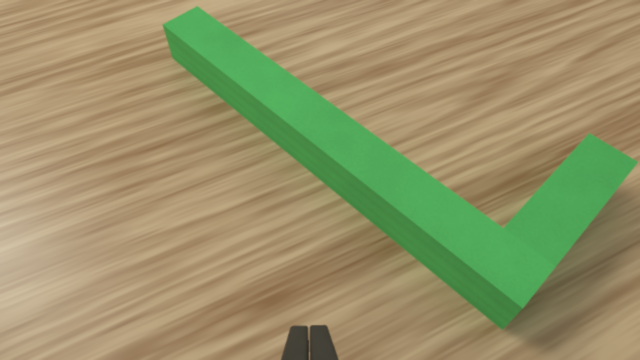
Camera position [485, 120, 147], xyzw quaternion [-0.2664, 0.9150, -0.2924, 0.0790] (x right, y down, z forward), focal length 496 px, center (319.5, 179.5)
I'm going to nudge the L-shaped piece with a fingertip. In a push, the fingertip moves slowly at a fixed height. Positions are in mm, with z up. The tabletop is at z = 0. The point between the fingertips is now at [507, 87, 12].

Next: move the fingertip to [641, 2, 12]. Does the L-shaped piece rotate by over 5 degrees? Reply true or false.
false
